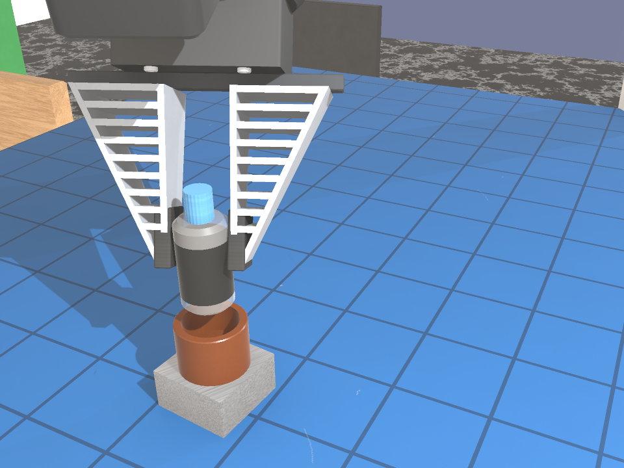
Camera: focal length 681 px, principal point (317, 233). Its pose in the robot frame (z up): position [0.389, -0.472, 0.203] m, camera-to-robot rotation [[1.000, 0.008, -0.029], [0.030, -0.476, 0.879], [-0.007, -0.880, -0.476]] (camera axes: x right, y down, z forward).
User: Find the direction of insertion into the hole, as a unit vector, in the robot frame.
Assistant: [0.00, 0.00, -1.00]
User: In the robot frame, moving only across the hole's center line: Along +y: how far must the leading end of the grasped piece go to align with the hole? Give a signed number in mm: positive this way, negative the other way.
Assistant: -0.9
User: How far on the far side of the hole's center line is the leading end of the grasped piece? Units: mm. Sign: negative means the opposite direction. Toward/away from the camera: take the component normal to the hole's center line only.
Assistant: 0.9
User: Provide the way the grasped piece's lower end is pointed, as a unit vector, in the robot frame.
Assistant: [0.00, 0.00, -1.00]
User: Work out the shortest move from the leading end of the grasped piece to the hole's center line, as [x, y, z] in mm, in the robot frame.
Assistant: [0.2, -0.9, 0.0]
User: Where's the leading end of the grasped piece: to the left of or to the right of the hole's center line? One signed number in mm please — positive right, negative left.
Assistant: 0.0
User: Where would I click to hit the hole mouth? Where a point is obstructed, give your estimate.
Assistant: (210, 319)
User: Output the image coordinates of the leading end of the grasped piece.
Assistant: (208, 302)
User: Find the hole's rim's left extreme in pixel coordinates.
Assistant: (180, 323)
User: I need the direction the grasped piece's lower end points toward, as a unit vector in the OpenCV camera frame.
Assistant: [0.01, 0.88, 0.48]
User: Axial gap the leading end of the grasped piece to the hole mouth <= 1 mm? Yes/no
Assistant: no
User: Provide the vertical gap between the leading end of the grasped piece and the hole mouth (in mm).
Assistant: 7.7
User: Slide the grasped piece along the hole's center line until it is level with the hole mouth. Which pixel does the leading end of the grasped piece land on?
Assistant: (210, 318)
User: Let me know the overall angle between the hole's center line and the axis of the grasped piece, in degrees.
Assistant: 0
